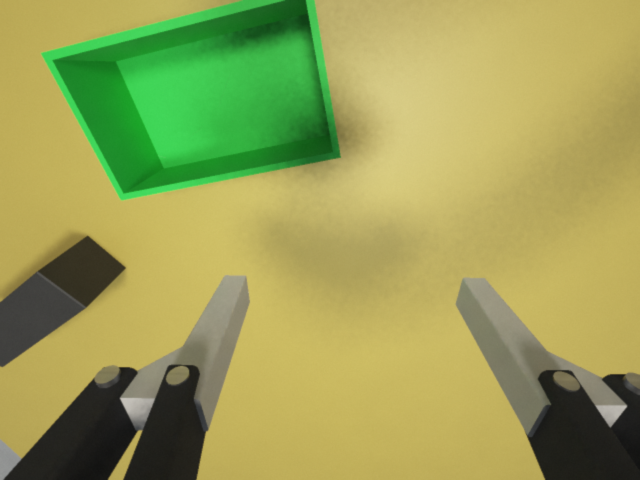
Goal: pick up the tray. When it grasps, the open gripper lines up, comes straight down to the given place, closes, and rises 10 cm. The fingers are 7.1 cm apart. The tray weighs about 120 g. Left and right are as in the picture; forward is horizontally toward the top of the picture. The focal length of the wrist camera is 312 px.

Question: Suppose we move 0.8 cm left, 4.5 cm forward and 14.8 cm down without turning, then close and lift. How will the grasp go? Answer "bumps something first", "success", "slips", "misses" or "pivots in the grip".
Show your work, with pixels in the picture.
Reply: Open fingertips: (275, 101) and (379, 101)
Their height above the table: 1.2 cm
Way in: clear.
The fingers overlap it by 4.7 cm from their tips.
Width at the pads: 0.6 cm
Once gripped, the pads press on it head-on.
Weight: about 120 g
Center of mass: (220, 102), 7.1 cm horizontally from the middle of where it's gripped
The pads can hold that.
Answer: success
